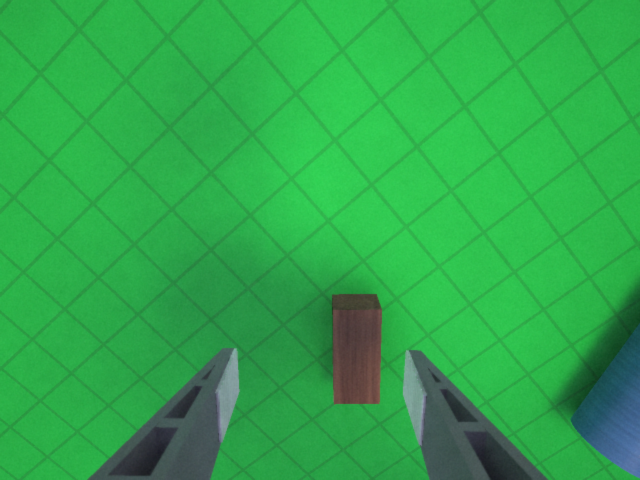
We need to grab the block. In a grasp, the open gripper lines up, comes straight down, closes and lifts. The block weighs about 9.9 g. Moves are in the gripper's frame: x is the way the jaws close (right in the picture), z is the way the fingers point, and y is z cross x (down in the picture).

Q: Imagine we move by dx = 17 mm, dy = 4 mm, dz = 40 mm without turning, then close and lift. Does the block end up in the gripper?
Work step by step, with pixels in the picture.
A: Open fingertips: (294, 327) and (422, 328)
Their height above the table: 8 mm
Way in: clear.
The fingers overlap it by 9 mm from their tips.
Width at the pads: 20 mm
Once gripped, the pads press on it head-on.
Weight: about 9.9 g
Center of mass: (355, 348), 10 mm horizontally from the middle of where it's gripped
The pads can hold that.
Answer: Yes.

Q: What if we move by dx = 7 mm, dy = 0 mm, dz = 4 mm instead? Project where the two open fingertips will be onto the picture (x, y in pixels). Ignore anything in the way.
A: (260, 363) and (421, 365)

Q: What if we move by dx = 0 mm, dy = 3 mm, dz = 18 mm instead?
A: (248, 349) and (394, 351)

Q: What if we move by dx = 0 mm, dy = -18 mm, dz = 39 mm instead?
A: (255, 282) and (388, 284)

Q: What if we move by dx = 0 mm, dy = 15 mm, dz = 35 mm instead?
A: (257, 354) and (386, 355)

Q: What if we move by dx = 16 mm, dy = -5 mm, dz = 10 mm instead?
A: (287, 343) and (443, 345)

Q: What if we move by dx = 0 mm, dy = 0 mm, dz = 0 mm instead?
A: (238, 371) and (404, 373)

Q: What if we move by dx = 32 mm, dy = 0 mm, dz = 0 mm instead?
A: (330, 371) and (496, 373)

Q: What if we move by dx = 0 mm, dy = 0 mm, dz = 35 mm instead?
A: (255, 323) and (387, 324)
